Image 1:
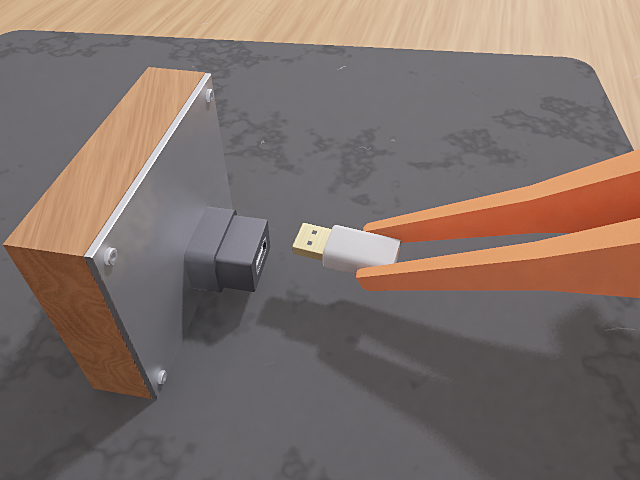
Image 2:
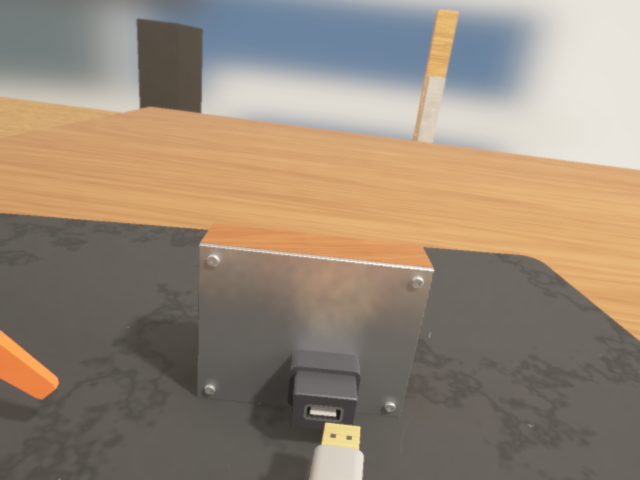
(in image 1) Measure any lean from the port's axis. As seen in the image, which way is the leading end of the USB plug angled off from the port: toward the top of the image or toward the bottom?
top
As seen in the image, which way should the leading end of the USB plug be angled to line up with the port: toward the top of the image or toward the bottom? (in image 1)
bottom
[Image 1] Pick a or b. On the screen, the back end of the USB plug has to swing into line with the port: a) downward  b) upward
b
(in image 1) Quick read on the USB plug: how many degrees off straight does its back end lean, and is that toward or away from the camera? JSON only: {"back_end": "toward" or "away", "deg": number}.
{"back_end": "toward", "deg": 5}
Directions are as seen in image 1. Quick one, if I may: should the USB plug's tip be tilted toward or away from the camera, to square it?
Toward
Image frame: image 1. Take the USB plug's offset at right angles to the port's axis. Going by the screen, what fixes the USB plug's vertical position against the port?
Bring it lower
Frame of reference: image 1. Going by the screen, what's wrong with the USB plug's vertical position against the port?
It's high
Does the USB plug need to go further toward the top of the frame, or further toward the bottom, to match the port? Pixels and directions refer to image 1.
Further toward the bottom
